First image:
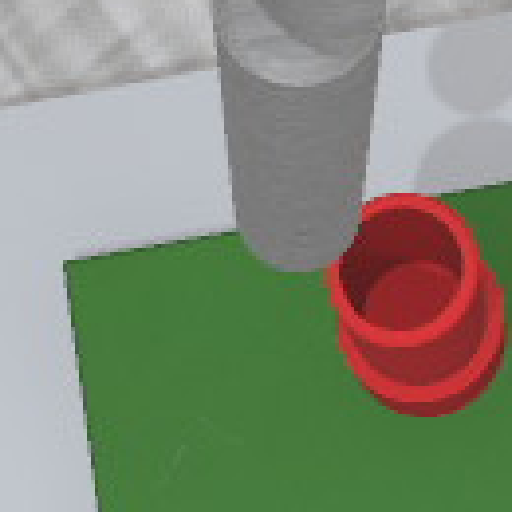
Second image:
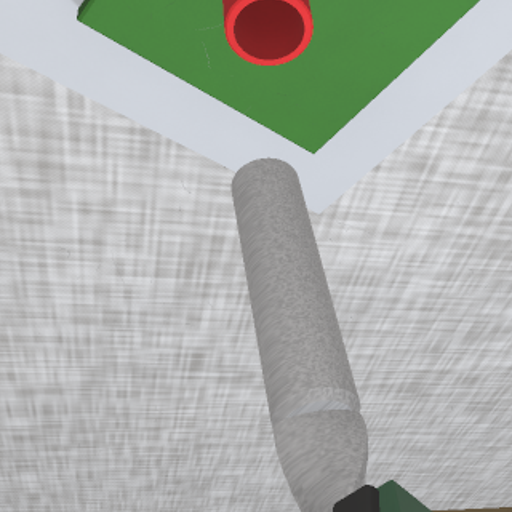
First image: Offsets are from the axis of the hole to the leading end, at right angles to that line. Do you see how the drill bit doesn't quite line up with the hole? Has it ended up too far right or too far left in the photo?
It's ended up too far left.
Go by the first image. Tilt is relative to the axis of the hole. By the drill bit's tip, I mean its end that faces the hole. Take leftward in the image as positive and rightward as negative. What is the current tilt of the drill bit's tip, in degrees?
8°
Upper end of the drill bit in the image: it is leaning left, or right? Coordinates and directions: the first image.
right
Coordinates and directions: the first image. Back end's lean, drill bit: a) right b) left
a
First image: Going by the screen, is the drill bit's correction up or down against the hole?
The correction is up on the screen.
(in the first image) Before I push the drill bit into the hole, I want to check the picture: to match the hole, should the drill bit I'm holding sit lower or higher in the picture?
higher
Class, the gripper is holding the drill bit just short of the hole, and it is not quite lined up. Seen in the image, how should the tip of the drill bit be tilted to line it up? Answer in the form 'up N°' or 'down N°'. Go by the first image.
up 3°
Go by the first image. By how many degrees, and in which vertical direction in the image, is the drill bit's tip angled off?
3° down
